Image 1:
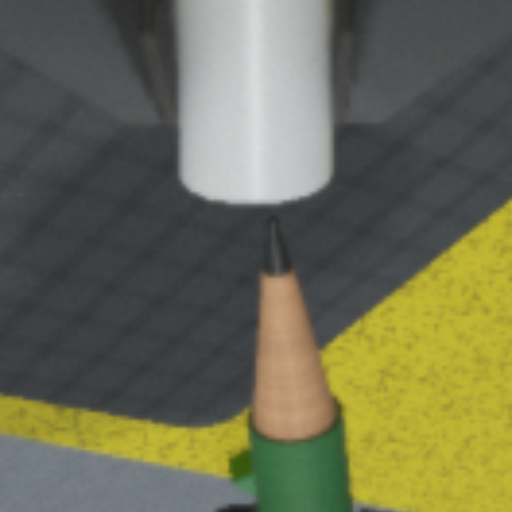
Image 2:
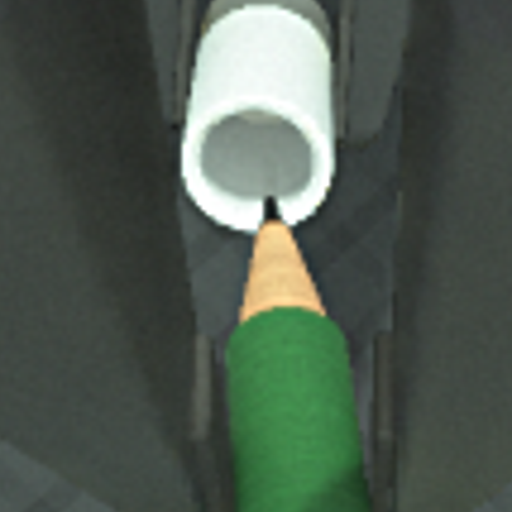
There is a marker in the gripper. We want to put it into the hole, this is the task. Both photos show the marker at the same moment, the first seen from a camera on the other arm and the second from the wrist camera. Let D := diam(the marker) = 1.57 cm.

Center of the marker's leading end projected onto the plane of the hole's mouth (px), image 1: (271,173)
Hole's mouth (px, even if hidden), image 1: (256,176)
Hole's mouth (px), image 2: (256,167)
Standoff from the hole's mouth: 7.2 mm
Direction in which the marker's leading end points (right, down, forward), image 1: [-0.10, -0.94, -0.34]

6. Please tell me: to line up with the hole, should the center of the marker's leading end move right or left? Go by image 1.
Left
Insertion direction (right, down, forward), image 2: [-0.02, -0.66, 0.75]

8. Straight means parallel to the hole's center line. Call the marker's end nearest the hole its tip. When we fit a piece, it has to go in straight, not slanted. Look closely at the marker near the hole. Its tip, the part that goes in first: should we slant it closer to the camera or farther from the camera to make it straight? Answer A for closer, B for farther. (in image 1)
B

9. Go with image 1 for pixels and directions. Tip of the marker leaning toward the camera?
Yes

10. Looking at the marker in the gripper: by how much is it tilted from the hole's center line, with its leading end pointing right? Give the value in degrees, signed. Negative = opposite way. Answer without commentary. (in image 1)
-6

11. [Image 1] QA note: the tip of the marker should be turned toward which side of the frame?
Right
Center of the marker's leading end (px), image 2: (269,200)
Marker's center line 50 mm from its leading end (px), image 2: (294,431)
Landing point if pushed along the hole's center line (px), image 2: (271,175)
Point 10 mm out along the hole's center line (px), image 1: (256,238)
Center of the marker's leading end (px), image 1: (271,218)
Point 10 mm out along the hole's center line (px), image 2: (253,201)

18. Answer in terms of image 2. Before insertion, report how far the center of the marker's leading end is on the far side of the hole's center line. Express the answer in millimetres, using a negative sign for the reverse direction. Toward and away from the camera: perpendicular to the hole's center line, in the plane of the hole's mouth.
+1.1

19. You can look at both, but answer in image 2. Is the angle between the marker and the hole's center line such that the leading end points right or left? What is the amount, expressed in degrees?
Left, 6 degrees
